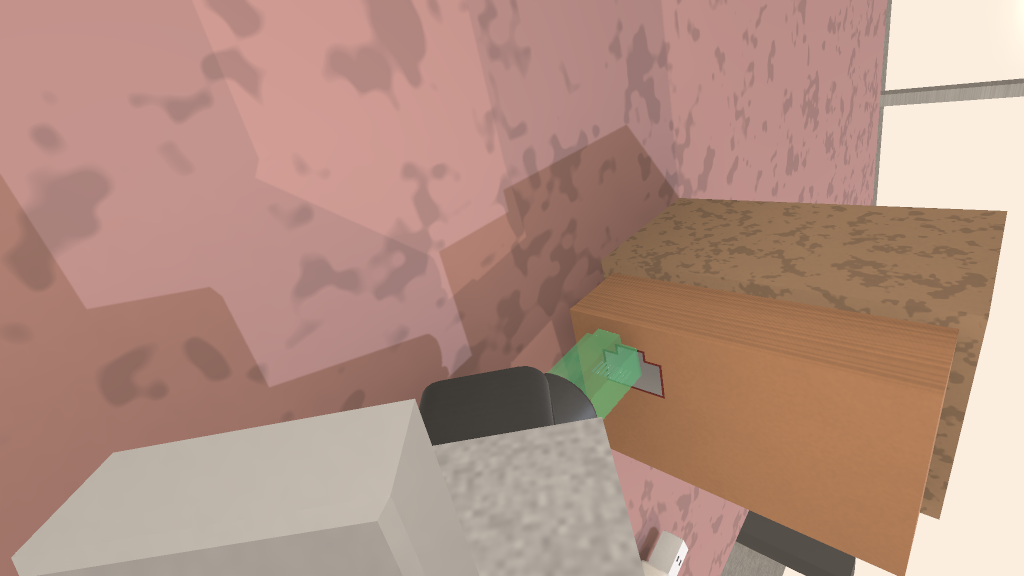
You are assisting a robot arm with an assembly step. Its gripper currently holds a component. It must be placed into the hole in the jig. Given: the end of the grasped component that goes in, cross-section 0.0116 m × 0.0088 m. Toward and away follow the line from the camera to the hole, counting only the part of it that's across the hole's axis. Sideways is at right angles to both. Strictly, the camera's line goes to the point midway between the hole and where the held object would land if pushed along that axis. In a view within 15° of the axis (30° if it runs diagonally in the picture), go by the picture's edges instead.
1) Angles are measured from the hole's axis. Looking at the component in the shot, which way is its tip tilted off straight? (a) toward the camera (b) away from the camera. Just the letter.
a

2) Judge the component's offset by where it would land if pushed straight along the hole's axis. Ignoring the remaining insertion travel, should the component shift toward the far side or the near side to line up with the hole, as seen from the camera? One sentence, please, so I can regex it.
It should shift toward the far side.

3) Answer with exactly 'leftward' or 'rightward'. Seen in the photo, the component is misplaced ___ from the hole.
leftward

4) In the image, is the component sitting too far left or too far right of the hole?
Left
